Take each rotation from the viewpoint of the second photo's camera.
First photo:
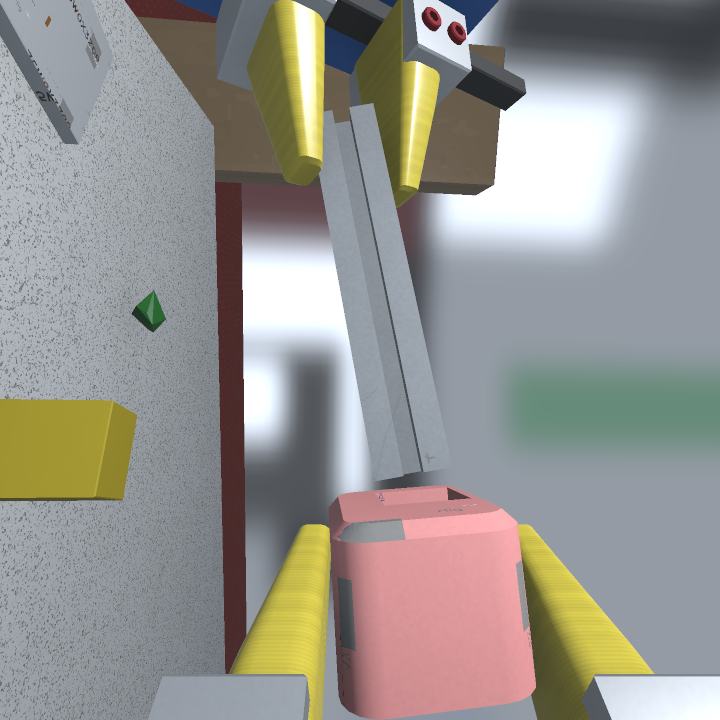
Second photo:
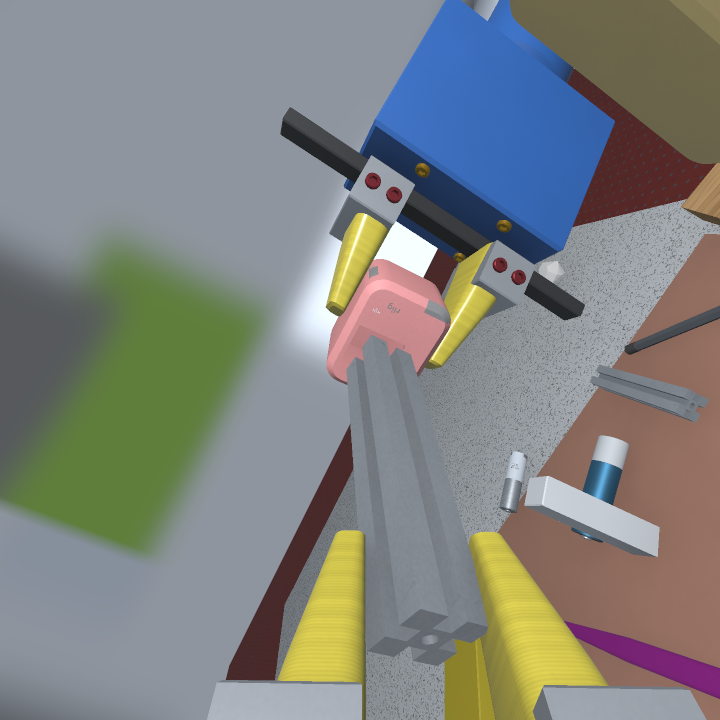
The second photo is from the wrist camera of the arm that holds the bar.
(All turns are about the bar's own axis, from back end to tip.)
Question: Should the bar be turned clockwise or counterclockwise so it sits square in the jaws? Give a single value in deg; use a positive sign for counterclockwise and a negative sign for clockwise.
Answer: 32
